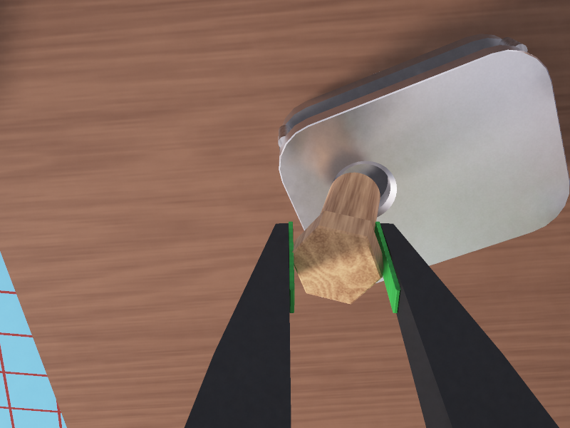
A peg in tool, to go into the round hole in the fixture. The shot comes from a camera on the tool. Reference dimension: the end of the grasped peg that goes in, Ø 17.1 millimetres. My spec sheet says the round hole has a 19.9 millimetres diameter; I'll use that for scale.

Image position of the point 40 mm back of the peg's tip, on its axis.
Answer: (338, 254)

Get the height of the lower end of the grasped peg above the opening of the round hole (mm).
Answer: 9.1 mm

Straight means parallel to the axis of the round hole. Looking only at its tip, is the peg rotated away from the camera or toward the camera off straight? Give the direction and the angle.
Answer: Away from the camera, 5°

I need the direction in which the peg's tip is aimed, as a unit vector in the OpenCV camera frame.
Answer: [0.22, -0.45, 0.87]

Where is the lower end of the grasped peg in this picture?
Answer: (355, 193)

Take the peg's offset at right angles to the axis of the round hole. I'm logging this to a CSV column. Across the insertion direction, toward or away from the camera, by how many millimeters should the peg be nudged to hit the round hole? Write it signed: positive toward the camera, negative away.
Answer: -4.8

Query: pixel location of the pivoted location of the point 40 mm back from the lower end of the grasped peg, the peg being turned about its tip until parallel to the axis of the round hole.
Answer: (371, 257)

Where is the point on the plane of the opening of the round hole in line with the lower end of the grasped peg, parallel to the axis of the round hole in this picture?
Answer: (352, 182)

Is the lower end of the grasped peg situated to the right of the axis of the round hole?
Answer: No

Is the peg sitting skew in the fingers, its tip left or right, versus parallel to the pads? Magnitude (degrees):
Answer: Right, 13°

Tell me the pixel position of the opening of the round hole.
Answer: (363, 191)

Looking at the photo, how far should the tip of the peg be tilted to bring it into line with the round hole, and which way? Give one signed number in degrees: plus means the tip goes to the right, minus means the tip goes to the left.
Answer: -12°

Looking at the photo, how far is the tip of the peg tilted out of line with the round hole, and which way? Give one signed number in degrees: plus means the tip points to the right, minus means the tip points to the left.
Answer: 12°

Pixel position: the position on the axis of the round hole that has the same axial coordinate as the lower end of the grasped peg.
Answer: (366, 203)

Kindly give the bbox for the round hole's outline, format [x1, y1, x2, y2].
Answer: [335, 165, 391, 216]

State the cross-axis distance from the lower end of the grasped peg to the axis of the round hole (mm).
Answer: 5.6 mm
